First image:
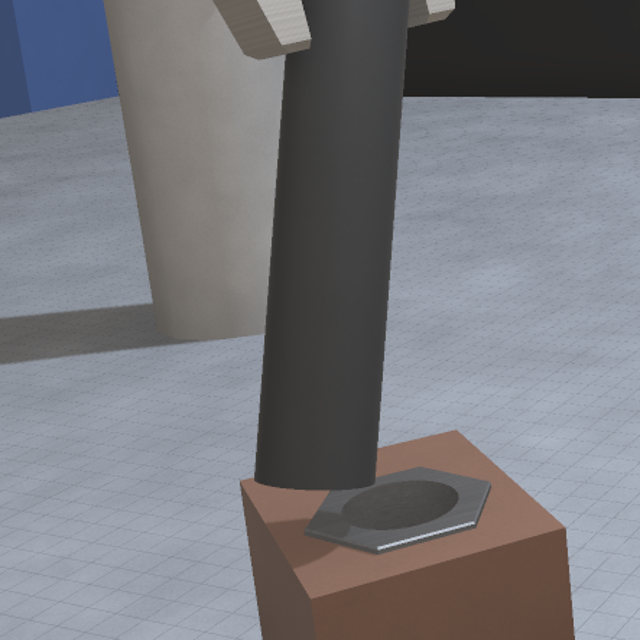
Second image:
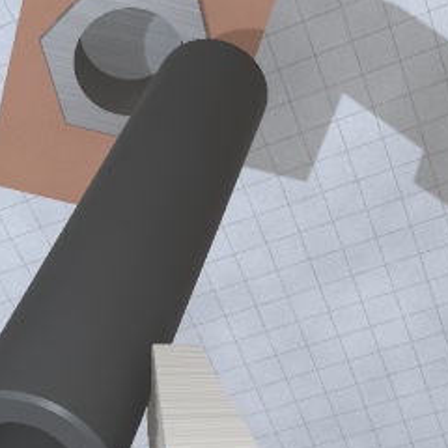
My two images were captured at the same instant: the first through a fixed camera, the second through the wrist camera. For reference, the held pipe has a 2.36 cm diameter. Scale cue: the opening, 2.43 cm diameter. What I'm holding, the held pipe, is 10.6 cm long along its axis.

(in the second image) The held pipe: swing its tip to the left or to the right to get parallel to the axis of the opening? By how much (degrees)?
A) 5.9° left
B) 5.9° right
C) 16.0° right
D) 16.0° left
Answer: D
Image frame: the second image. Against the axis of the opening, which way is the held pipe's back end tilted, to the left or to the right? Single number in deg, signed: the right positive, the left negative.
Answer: -16.0
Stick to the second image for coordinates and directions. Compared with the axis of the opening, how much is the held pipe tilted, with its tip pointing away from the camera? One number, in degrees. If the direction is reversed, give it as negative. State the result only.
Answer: -5.4
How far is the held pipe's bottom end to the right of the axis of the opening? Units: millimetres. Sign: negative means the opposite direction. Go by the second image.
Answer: 16.8
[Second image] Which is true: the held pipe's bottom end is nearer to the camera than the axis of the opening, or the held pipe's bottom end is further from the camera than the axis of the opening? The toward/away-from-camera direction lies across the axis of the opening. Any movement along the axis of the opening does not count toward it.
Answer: Further
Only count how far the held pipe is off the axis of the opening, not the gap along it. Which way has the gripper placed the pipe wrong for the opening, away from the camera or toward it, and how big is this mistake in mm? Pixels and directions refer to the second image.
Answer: Away from the camera, 3.7 mm.
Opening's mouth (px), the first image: (400, 504)
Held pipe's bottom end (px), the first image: (315, 480)
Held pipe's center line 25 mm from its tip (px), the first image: (324, 356)
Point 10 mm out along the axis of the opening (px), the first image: (395, 459)
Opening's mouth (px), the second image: (129, 63)
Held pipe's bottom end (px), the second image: (211, 91)
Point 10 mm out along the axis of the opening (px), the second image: (128, 79)
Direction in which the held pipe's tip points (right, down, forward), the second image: [0.34, -0.59, 0.73]
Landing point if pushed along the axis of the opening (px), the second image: (208, 73)
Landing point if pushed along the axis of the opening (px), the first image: (321, 528)
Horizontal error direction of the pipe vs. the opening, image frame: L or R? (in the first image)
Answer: L
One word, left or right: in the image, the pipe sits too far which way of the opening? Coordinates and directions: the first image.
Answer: left
